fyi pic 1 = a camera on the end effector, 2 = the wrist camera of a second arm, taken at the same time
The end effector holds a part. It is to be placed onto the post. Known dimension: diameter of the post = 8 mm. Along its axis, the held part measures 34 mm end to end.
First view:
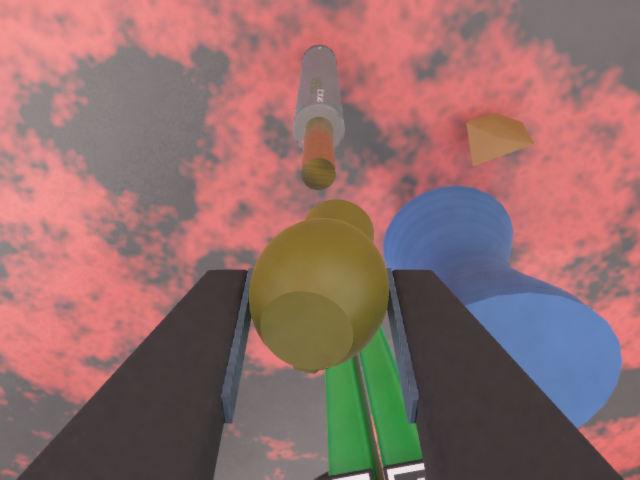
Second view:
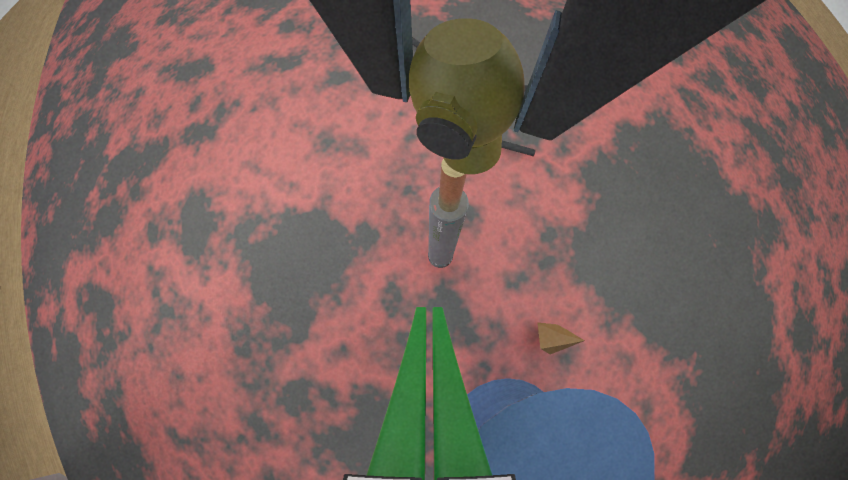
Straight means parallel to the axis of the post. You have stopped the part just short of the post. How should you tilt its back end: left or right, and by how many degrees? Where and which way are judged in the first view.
Right, 9°

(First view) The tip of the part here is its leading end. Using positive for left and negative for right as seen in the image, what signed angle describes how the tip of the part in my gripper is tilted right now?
-9°

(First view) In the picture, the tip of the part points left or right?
right

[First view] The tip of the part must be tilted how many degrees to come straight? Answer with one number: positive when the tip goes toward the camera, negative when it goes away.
+5°

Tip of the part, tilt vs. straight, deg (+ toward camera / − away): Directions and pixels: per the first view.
-5°

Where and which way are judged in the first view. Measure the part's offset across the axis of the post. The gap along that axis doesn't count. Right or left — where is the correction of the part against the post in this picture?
Left

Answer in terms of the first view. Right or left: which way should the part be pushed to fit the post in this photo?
It should be pushed to the left.

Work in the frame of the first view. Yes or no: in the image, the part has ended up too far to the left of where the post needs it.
No

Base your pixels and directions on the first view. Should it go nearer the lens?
Yes

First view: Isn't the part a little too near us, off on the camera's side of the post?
No

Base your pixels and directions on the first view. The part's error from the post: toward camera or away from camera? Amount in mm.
Away from camera, 4 mm.
